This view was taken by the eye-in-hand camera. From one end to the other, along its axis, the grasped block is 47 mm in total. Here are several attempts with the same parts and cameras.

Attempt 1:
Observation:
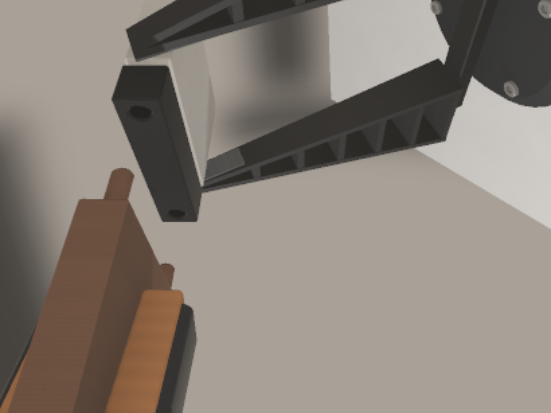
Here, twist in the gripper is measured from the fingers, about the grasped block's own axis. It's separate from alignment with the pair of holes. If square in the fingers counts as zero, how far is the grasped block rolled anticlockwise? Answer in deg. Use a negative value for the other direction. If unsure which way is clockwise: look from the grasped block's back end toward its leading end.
0
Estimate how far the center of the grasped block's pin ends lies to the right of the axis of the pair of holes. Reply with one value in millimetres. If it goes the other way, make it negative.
0
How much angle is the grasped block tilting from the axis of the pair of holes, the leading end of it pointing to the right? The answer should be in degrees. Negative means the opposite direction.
0
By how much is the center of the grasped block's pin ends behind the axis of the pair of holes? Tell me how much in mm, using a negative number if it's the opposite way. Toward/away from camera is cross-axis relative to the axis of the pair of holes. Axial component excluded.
0
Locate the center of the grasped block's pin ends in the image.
(148, 225)
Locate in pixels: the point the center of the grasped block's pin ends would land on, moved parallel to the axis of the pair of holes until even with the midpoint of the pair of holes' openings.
(160, 170)

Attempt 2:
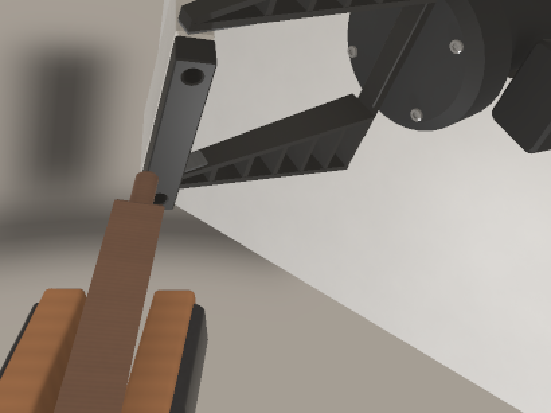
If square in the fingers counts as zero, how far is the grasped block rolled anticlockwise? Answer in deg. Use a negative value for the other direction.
-16
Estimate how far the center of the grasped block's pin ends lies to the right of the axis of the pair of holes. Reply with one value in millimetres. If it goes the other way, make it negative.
-7
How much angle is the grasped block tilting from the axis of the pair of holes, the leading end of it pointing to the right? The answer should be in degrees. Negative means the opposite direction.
10
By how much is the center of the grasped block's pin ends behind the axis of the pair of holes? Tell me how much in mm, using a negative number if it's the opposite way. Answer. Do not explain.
-1
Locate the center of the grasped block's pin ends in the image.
(139, 225)
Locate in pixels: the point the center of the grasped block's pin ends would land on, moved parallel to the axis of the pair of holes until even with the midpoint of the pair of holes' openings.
(144, 141)

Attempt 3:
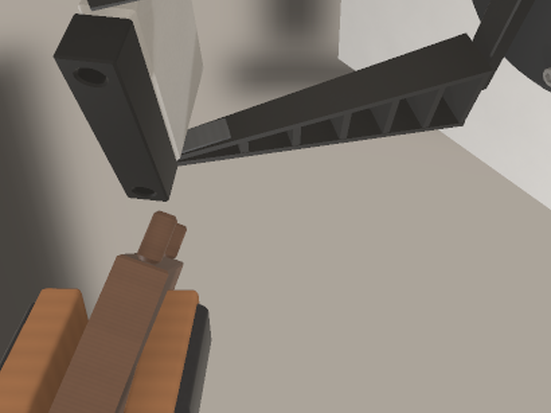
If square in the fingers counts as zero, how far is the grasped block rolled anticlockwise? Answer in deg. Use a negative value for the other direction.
-10
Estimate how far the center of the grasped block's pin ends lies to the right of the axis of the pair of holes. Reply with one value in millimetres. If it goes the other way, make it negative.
14
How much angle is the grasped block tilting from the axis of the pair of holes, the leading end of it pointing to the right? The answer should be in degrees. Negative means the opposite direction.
8
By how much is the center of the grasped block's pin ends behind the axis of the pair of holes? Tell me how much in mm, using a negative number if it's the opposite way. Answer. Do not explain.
14
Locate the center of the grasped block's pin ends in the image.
(174, 219)
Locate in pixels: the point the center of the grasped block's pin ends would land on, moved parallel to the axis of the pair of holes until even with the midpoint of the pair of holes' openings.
(182, 187)

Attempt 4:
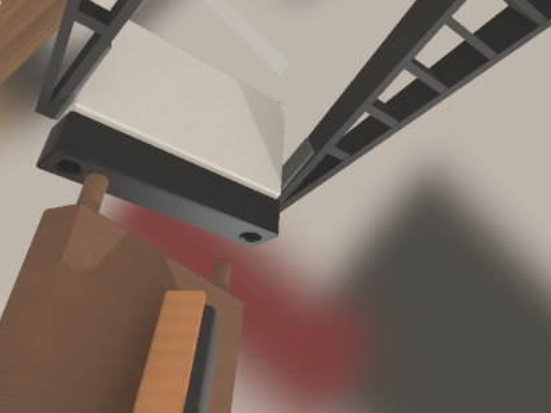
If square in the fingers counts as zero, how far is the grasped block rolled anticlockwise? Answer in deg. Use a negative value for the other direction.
25
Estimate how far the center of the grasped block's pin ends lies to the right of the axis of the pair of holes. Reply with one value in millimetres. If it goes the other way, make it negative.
1
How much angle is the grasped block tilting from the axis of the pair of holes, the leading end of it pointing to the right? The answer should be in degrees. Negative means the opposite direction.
2
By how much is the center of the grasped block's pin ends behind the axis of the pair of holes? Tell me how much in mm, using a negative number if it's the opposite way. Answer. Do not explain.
2
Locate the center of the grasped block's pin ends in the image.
(168, 224)
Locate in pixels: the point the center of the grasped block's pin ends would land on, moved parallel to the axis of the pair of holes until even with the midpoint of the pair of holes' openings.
(171, 211)

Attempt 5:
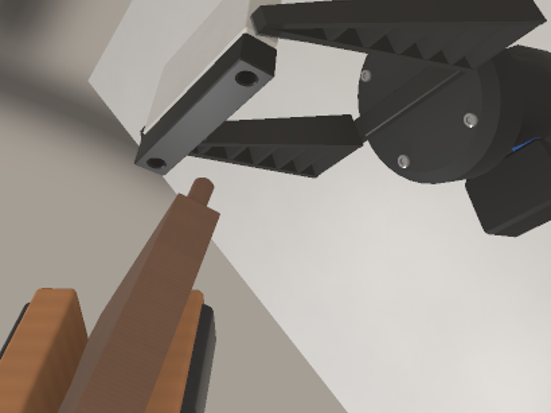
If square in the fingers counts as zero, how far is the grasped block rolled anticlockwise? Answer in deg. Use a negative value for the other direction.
-27
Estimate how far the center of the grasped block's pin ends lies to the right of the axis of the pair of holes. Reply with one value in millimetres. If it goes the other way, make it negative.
-1
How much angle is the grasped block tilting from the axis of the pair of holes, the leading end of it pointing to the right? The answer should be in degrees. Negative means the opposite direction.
11
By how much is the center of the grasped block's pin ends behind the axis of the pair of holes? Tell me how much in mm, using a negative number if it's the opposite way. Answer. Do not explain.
2
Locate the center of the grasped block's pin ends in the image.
(168, 236)
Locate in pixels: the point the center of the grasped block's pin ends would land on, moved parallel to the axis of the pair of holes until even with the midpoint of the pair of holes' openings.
(192, 129)
